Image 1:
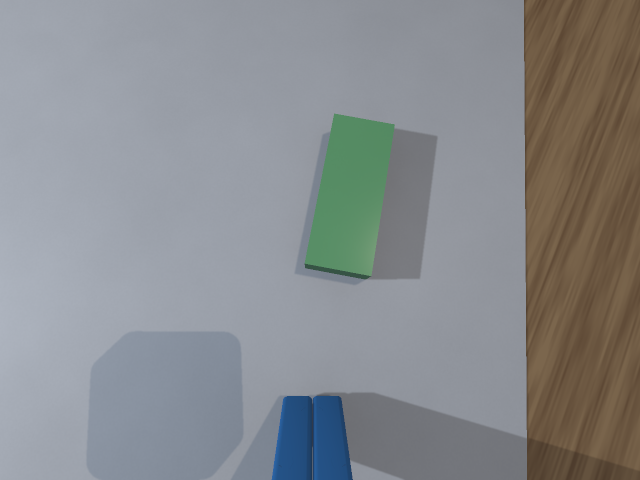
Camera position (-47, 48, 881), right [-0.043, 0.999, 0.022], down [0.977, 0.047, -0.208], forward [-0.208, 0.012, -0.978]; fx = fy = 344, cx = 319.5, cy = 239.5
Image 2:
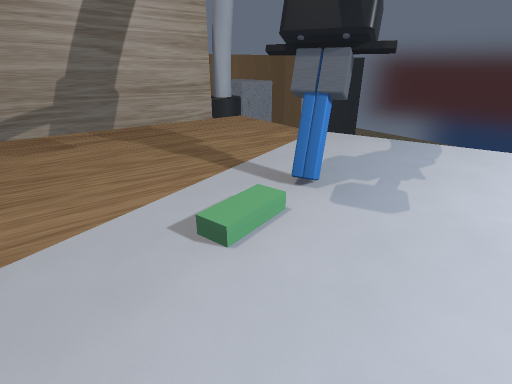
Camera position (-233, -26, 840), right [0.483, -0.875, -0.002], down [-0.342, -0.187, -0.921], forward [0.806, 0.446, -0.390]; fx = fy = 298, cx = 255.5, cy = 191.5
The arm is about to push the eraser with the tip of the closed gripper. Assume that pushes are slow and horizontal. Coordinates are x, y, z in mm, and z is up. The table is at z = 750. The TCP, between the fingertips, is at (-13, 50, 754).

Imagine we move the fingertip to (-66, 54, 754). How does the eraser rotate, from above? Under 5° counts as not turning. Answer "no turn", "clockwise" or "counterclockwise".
no turn

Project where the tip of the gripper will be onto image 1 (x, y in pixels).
(330, 263)

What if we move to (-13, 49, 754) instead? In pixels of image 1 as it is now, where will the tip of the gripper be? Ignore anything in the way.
(309, 417)

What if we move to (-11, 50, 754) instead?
(312, 423)
